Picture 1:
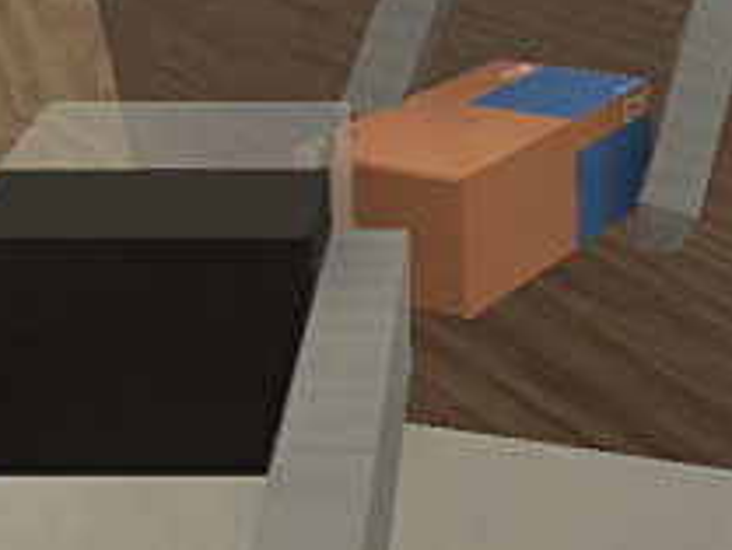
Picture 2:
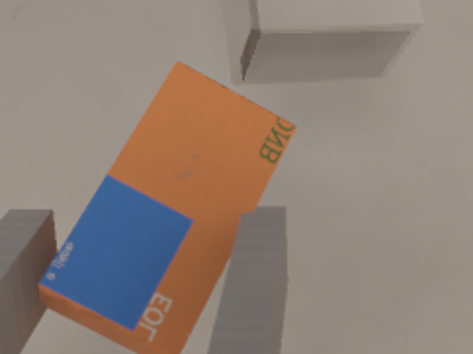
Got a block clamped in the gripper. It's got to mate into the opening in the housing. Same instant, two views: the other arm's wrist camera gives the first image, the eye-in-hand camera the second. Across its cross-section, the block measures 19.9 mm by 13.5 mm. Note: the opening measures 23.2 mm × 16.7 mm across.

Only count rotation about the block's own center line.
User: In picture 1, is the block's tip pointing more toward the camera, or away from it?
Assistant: Toward
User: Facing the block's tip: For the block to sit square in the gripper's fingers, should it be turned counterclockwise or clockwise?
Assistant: Clockwise
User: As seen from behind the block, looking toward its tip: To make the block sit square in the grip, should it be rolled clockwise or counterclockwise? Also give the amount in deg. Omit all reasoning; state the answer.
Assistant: 19° counterclockwise
